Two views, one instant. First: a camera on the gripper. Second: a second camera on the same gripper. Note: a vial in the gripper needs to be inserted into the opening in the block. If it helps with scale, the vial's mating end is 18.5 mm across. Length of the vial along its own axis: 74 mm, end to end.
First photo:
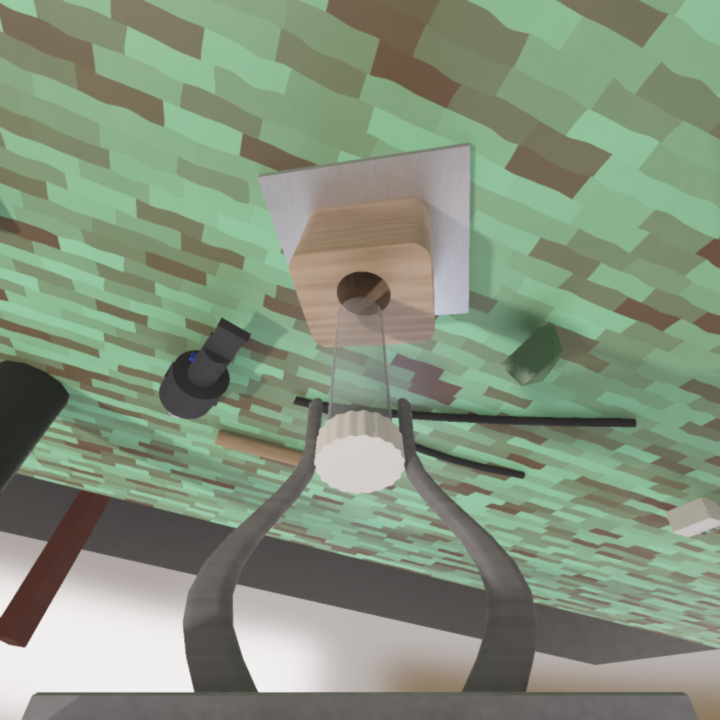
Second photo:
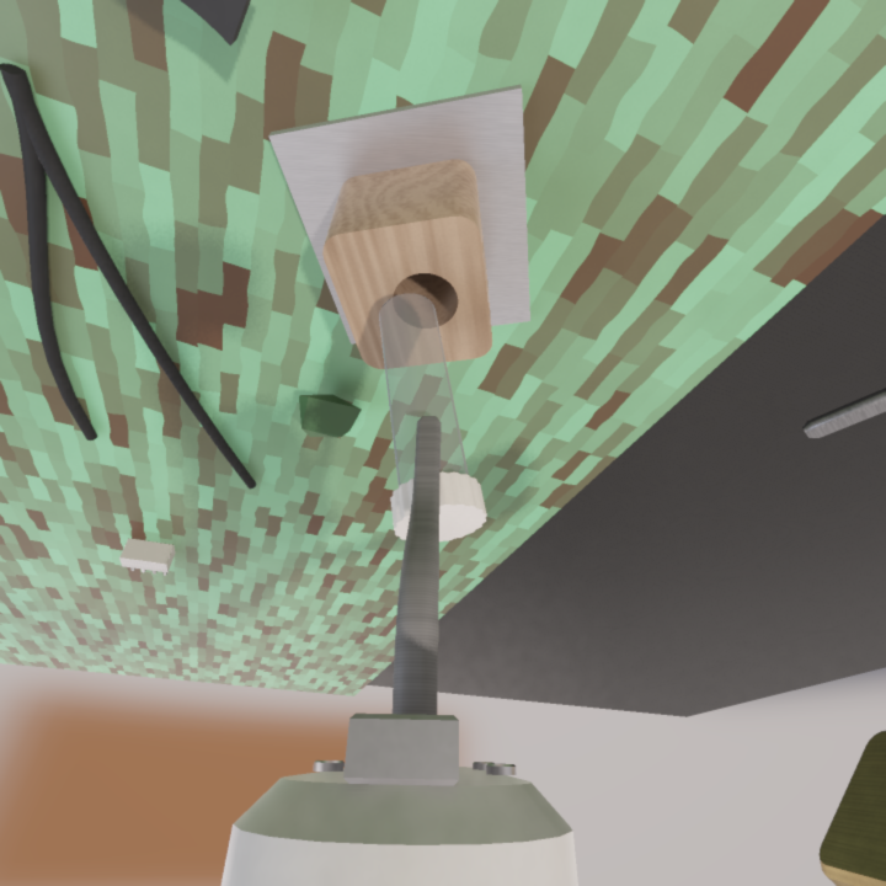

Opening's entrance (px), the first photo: (363, 294)
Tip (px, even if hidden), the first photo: (359, 316)
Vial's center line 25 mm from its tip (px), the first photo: (359, 353)
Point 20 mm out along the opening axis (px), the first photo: (357, 327)
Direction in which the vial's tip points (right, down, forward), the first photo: [0.00, -0.60, 0.80]
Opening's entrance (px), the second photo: (425, 302)
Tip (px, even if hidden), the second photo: (407, 313)
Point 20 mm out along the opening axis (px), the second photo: (423, 341)
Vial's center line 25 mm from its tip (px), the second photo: (416, 372)
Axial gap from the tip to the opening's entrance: 7.3 mm
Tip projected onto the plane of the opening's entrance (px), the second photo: (408, 300)
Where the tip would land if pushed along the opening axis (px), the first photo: (361, 305)
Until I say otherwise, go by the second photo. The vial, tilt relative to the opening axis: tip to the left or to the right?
Left
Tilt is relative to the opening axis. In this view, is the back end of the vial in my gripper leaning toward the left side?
No
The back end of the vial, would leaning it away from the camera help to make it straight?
No
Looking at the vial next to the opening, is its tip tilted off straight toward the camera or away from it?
Its tip is tilted off toward the camera.
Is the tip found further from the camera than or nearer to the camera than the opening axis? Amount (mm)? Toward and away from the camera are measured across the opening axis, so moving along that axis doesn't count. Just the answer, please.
0.2 mm nearer
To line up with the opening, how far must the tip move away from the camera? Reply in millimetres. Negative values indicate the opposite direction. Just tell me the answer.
0.2
